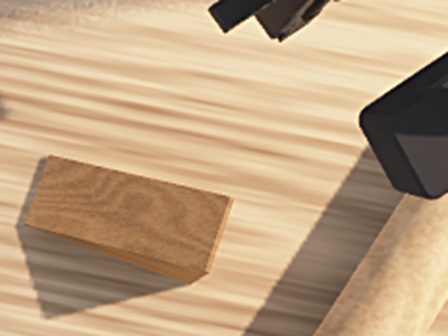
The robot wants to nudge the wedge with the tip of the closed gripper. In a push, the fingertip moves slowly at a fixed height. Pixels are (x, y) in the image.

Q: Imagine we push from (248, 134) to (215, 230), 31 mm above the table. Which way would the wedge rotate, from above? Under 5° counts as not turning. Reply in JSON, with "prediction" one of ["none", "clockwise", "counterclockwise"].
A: {"prediction": "clockwise"}
